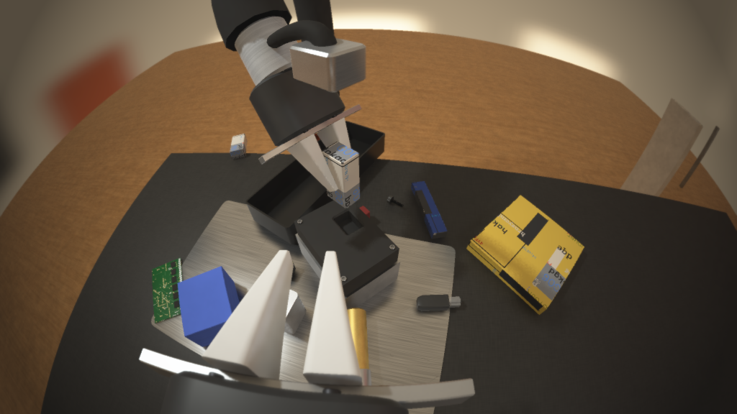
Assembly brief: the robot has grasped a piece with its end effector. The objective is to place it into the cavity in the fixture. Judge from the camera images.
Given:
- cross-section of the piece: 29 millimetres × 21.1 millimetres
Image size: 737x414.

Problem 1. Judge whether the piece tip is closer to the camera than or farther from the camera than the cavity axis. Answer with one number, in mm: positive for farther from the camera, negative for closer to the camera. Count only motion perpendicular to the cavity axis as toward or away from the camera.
1.5

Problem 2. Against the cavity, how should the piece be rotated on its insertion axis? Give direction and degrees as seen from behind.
Clockwise 11°

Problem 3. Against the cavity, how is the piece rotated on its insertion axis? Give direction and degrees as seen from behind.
Anticlockwise 11°

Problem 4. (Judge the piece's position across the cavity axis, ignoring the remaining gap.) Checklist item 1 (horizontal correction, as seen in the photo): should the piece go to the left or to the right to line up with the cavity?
Right

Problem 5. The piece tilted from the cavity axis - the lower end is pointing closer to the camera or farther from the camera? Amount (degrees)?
0°

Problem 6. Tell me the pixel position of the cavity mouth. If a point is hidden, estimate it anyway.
x=348, y=221

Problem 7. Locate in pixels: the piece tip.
x=343, y=196

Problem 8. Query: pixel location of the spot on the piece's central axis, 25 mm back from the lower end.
x=342, y=179

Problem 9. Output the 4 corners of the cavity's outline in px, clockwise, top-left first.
x=332, y=218, x=348, y=209, x=363, y=225, x=347, y=234

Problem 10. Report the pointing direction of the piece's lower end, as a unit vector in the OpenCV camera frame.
[0.00, 0.67, 0.74]

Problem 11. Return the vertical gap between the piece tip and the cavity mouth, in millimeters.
39.1

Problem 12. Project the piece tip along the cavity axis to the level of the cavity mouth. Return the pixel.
x=345, y=220
